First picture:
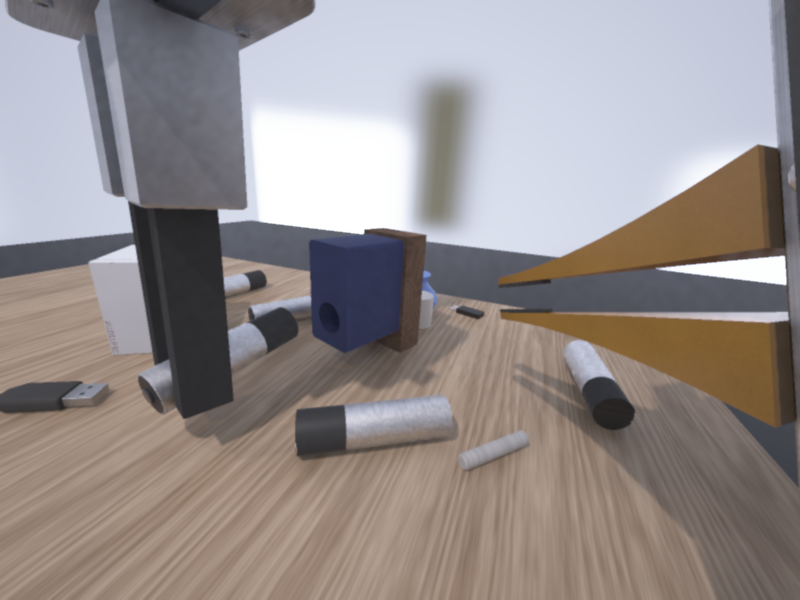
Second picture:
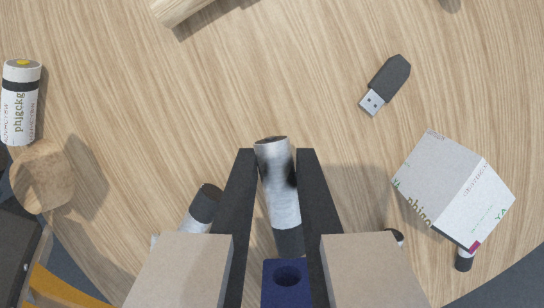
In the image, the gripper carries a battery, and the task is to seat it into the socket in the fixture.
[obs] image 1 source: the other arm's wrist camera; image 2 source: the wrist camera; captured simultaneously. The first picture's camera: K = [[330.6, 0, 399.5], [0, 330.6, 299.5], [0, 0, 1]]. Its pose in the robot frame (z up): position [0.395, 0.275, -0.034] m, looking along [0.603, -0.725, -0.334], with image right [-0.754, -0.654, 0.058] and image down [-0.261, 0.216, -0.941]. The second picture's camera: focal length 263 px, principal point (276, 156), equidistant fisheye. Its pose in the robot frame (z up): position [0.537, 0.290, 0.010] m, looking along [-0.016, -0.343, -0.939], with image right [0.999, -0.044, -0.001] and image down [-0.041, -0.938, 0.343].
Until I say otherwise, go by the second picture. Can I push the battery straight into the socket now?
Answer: No. Swing the battery's tail end 9° to the right and 7° nearer to the camera, pivoting on its tip. Shift the battery 4.1 mm to the left and 2.9 mm further from the camera. Then push it straight in.
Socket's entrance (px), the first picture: (329, 318)
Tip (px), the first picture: (286, 322)
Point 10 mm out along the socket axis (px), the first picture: (314, 322)
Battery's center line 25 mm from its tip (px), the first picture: (244, 345)
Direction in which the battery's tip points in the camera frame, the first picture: [0.54, -0.37, 0.76]
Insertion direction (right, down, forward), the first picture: [0.65, -0.22, 0.72]
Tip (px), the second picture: (293, 250)
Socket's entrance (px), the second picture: (286, 275)
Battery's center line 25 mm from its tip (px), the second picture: (285, 212)
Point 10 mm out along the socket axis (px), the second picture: (286, 264)
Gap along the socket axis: 24.4 mm
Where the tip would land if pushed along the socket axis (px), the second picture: (293, 278)
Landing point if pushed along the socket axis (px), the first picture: (324, 311)

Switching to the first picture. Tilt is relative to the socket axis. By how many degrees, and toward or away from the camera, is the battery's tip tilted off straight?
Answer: 4 degrees, away from the camera.

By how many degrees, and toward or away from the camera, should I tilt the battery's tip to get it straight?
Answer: 4 degrees, toward the camera.
